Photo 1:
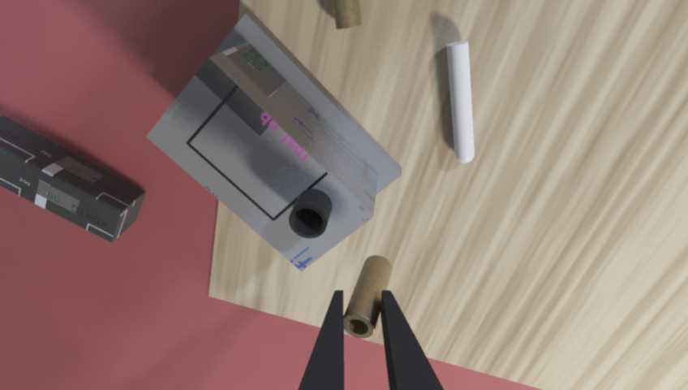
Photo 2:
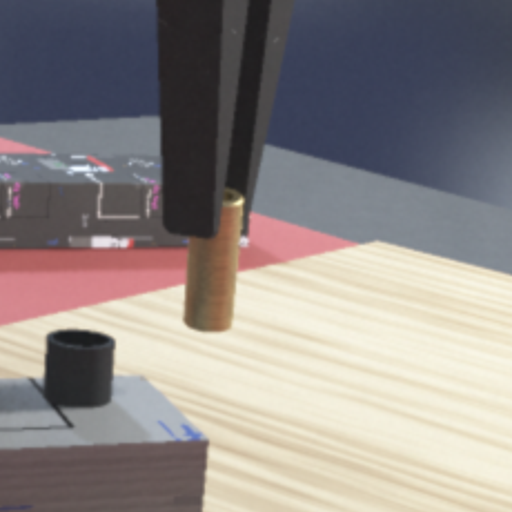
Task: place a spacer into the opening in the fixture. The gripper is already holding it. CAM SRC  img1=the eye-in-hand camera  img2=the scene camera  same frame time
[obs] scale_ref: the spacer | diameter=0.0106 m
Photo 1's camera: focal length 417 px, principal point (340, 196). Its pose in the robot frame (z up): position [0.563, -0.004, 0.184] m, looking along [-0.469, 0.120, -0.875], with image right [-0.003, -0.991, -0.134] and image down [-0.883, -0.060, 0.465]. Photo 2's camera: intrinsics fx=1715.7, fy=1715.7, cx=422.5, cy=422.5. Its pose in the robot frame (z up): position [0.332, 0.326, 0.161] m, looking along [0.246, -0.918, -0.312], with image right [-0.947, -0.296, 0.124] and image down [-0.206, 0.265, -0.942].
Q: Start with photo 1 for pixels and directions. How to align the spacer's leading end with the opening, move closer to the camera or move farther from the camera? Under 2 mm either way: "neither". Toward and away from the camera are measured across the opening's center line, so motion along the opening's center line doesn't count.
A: Closer
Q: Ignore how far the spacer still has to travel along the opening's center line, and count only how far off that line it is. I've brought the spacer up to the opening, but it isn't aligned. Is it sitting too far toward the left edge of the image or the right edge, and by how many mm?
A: The right edge, 28 mm
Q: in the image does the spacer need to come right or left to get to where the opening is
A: left
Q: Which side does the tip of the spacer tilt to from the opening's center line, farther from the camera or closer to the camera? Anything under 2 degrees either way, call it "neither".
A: Closer
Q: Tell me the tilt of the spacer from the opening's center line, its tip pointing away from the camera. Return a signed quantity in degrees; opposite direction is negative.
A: -5
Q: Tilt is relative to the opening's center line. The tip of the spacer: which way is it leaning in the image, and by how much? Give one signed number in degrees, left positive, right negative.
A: -8°
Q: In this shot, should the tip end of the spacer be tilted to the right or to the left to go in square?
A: It should be tilted to the left.
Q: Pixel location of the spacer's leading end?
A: (378, 266)
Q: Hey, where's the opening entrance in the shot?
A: (307, 222)
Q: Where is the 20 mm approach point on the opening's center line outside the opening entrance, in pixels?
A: (294, 255)
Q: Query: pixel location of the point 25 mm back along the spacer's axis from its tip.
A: (361, 317)
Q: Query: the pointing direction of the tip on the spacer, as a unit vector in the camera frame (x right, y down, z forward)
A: [0.29, -0.50, 0.82]
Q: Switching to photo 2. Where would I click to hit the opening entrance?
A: (81, 338)
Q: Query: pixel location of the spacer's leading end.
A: (207, 322)
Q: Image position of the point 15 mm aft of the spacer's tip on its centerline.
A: (212, 257)
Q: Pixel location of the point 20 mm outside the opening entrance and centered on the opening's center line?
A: (87, 241)
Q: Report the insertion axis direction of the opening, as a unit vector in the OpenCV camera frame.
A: [-0.12, 0.94, 0.31]
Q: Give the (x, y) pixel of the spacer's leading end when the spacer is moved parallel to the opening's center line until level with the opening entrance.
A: (207, 327)
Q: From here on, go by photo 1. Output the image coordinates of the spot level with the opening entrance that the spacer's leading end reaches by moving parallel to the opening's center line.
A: (378, 265)
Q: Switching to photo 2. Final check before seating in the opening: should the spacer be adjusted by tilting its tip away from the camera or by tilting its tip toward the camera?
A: It should be adjusted by tilting its tip 10° toward the camera.
